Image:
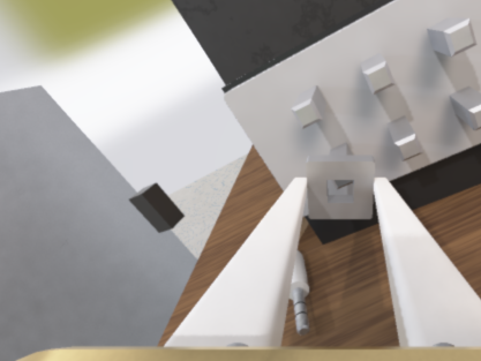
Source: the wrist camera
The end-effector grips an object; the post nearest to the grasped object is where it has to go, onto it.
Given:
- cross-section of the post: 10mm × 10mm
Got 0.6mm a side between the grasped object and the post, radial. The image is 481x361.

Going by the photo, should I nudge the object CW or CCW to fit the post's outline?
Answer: Nudge it 26.3° CCW.
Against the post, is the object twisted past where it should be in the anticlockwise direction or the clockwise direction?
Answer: clockwise
